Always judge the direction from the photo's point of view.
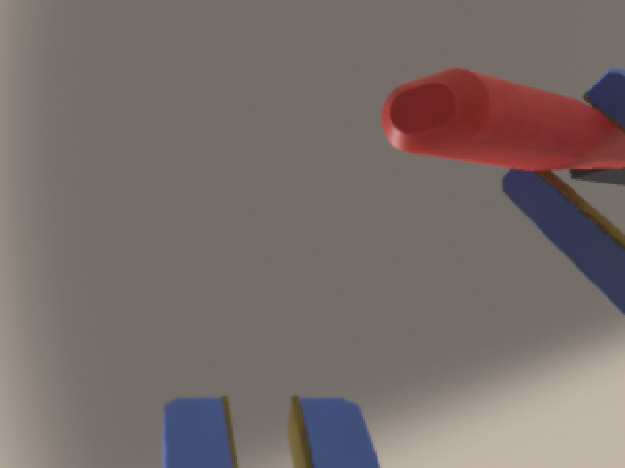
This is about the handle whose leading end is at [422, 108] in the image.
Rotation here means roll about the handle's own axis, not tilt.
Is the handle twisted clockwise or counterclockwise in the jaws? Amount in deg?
30° clockwise
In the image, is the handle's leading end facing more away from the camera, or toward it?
toward
